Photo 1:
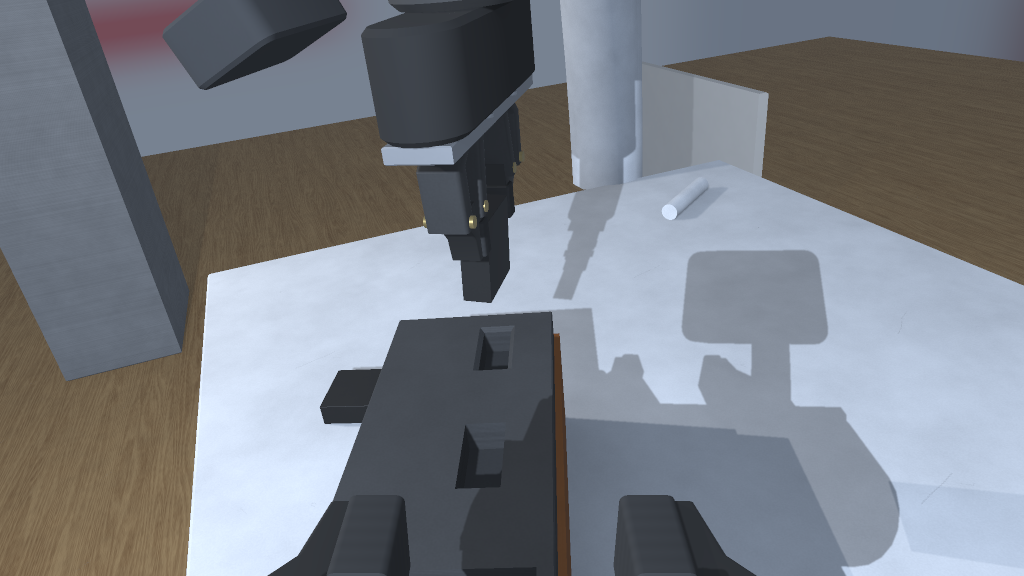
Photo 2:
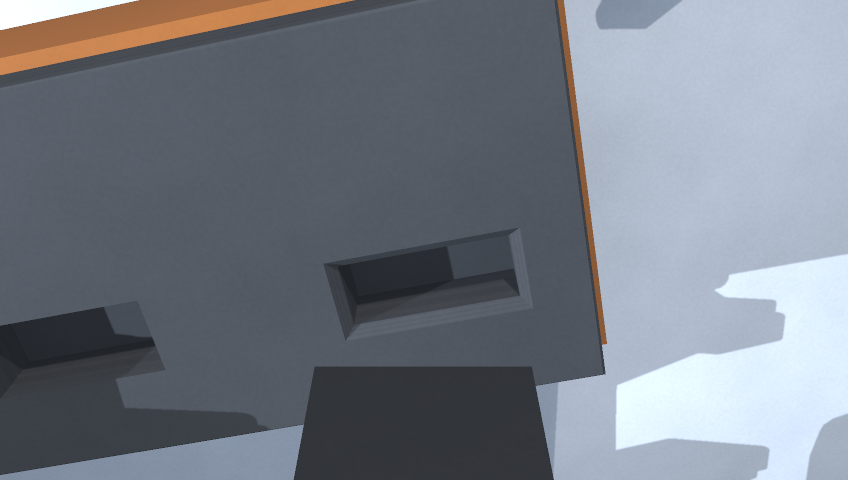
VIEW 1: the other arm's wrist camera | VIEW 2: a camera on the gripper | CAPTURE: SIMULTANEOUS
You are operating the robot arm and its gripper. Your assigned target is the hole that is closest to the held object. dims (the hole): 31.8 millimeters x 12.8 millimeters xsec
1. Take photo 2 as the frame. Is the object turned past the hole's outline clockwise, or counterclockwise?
clockwise
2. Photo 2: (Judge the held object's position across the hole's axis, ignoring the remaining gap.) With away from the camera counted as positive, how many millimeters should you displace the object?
-1 mm
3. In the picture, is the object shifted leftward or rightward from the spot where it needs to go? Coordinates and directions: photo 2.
It's shifted leftward.
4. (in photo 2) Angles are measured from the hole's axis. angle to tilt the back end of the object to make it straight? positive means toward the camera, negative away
+3°
